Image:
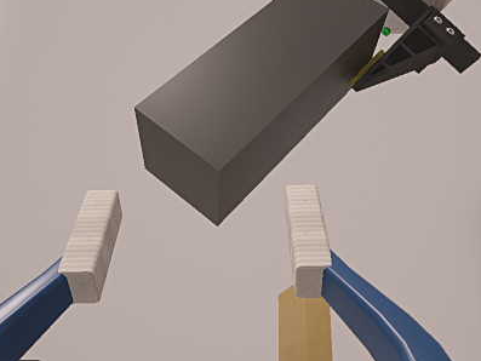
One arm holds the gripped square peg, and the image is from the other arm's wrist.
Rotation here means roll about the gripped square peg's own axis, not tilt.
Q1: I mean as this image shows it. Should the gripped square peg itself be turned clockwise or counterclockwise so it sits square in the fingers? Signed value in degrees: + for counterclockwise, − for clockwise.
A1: -18
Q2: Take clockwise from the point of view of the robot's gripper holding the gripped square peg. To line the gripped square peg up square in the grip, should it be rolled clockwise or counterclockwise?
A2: Counterclockwise
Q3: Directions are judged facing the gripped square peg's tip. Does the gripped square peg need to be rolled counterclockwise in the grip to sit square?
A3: No
